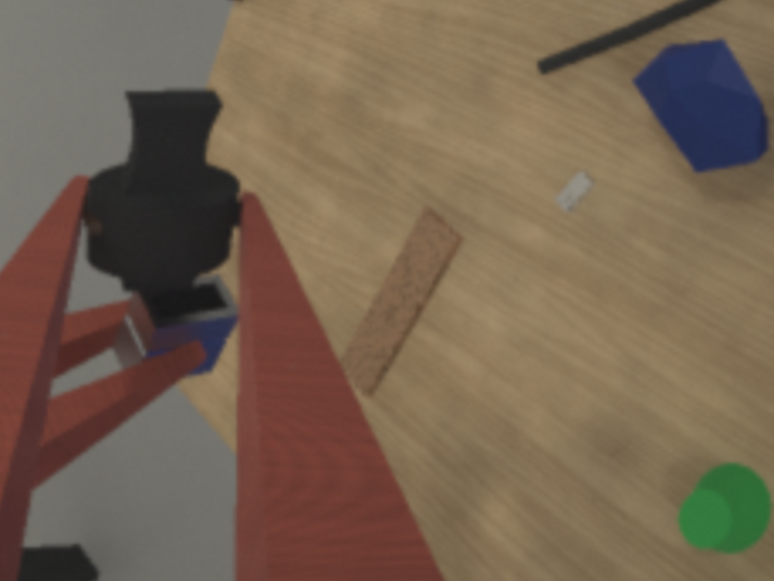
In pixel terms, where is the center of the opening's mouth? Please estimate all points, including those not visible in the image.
[188, 300]
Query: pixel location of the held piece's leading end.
[155, 281]
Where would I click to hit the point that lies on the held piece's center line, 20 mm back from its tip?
[163, 203]
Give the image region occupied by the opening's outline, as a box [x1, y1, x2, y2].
[150, 284, 226, 317]
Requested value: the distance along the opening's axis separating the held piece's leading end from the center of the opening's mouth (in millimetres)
2.9
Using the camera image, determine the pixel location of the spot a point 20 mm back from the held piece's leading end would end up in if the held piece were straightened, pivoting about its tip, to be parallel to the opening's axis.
[181, 216]
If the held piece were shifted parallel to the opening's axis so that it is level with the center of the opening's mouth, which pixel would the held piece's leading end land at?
[152, 289]
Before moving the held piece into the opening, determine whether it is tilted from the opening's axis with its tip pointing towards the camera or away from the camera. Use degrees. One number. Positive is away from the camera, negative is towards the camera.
-6.7
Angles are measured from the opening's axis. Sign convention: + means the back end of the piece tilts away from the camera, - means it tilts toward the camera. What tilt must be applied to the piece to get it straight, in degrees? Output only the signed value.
-6.7
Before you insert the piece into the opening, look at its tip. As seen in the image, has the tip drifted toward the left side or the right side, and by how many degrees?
The right side, 12.5 degrees
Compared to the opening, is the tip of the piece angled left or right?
Right.
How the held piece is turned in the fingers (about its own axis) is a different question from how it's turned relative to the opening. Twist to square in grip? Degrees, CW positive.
+15.7°
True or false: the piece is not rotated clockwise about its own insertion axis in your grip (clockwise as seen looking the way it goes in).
True
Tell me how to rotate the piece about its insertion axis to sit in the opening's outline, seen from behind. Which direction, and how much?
Counterclockwise, 11.9 degrees
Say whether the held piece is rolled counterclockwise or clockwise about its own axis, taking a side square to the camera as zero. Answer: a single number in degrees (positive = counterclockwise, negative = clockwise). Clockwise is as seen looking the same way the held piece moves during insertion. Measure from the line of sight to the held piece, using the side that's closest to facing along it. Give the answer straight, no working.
15.6
